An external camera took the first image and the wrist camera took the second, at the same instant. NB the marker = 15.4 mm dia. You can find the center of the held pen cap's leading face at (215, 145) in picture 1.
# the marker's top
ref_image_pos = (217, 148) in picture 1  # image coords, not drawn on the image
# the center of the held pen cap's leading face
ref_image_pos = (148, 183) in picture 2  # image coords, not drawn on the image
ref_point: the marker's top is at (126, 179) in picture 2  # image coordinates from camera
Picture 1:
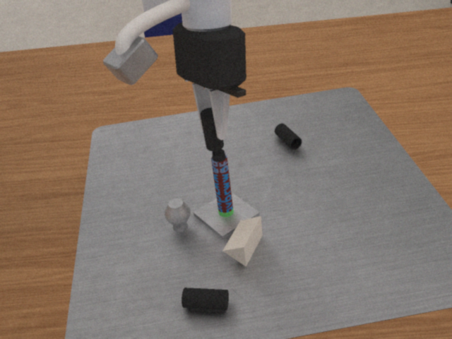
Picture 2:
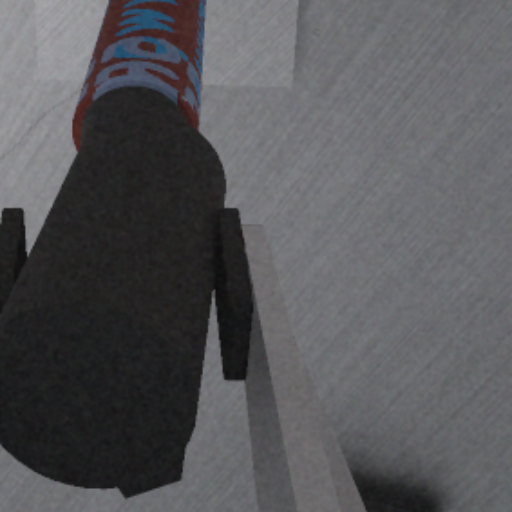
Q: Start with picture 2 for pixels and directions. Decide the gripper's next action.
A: Swing the held pen cap's tail end 4° right and 4° away from the camera, pivoting on its leading end. Shift the held pen cap 0.28 cm left and 0.16 cm away from the camera. Then guide it straight on.
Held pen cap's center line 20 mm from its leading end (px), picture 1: (212, 131)
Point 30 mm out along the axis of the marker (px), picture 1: (214, 125)
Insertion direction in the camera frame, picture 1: [0.10, 0.79, 0.60]
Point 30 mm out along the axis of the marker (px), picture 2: (101, 321)
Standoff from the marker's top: 0.28 cm
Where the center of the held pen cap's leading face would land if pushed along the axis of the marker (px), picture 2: (149, 172)
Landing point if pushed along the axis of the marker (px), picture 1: (215, 147)

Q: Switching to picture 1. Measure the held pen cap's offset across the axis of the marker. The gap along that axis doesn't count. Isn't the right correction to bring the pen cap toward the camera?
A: Yes

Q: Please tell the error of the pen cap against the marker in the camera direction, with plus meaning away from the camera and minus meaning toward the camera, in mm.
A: +1.8 mm
